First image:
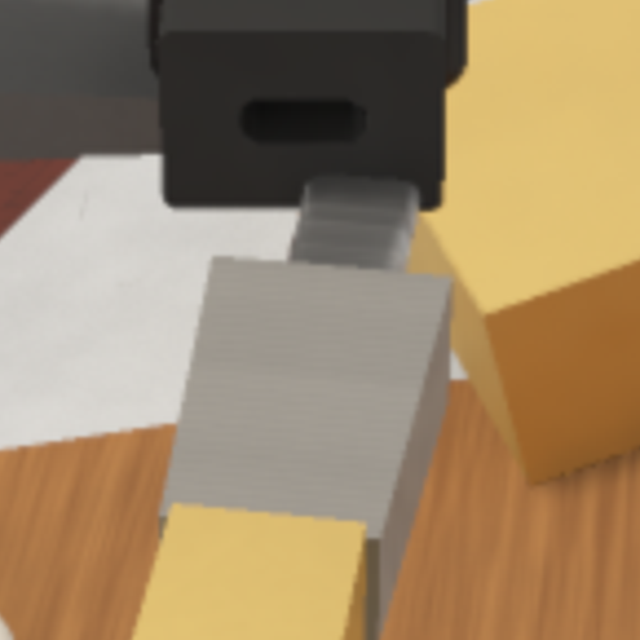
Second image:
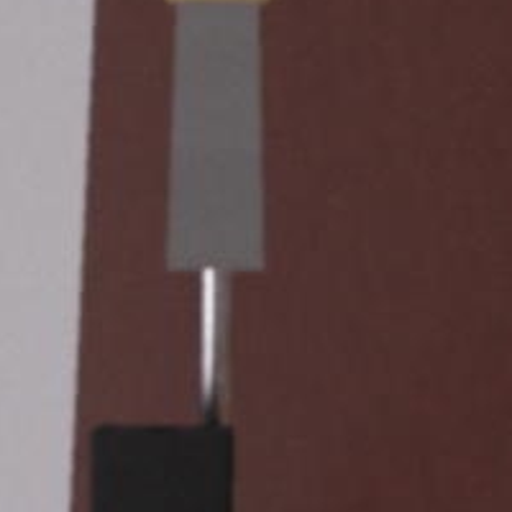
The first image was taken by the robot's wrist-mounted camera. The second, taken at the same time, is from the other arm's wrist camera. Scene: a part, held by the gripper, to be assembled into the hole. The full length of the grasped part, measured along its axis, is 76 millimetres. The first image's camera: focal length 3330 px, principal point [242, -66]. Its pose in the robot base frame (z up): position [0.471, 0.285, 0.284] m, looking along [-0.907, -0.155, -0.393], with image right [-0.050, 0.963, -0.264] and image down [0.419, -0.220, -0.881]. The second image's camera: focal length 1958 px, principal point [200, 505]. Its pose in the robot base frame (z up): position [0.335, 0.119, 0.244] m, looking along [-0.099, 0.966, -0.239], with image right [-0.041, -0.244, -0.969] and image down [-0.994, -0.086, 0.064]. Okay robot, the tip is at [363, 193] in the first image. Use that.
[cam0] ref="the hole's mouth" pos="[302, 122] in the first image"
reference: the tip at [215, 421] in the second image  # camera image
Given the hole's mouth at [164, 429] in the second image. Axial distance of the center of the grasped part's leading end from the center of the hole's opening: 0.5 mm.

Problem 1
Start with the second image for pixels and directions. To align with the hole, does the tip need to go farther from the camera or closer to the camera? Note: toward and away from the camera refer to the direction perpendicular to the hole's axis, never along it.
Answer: Closer
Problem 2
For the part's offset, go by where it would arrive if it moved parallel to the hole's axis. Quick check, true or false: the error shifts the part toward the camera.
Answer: False
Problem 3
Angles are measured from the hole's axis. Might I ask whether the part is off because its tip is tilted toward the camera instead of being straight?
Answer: No
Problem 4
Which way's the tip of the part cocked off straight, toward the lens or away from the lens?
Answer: Away
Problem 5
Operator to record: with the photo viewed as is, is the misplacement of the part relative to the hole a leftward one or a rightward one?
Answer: Rightward
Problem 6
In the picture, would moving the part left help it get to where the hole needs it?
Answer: Yes
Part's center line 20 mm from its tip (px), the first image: [305, 430]
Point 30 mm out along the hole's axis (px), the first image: [287, 497]
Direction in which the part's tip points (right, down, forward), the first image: [0.16, -0.46, 0.87]
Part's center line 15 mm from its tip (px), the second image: [216, 221]
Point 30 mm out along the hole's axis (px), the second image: [167, 17]
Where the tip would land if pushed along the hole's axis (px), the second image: [214, 427]
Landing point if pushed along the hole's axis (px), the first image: [363, 187]
